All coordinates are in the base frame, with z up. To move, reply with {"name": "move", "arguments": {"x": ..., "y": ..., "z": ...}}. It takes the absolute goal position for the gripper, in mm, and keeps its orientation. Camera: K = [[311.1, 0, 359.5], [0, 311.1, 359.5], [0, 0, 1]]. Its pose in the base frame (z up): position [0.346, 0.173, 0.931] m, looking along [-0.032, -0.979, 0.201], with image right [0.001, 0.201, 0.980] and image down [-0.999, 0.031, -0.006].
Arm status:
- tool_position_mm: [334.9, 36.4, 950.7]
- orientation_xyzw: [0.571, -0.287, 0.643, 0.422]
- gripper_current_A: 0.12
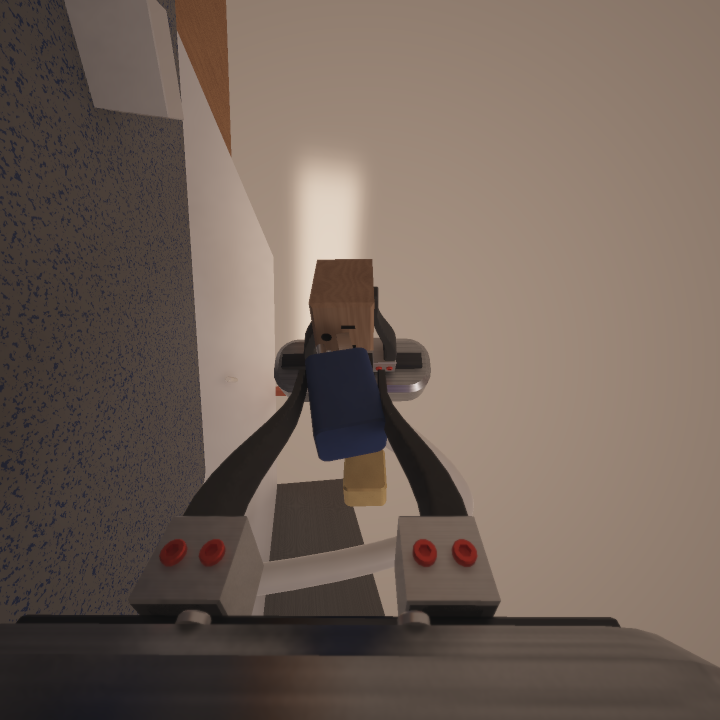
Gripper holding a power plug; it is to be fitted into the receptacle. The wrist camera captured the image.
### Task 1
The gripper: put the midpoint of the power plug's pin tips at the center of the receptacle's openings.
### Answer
{"name": "move", "arguments": {"x": 338.6, "y": 37.0, "z": 953.4}}
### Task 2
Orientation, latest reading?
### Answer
[0.571, -0.287, 0.643, 0.422]
